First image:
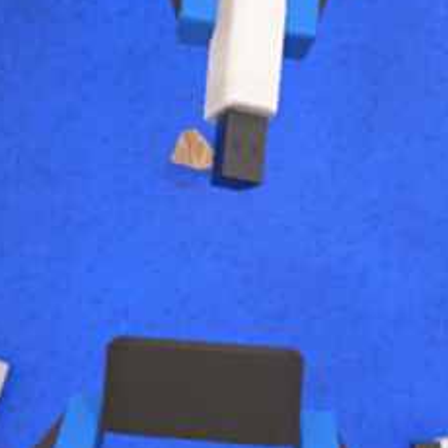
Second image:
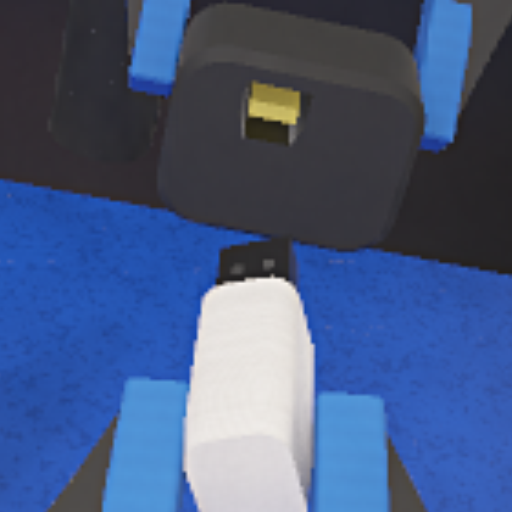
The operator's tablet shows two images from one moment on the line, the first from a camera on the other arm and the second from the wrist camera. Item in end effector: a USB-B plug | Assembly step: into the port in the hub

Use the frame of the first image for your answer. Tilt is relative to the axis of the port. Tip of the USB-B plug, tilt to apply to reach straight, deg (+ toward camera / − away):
2°
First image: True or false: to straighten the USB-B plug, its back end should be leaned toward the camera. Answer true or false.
false
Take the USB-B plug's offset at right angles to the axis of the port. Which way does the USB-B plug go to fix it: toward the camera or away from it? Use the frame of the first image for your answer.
Toward the camera, 4.6 mm.
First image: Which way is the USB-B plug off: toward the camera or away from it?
Away from the camera, 4.6 mm.
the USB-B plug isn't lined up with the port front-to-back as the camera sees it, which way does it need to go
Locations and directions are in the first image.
forward, toward the camera
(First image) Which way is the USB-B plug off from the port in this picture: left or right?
left
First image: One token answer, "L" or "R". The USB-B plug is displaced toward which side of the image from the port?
L
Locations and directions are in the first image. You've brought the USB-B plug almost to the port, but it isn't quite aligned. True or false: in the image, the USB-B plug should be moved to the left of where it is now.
False
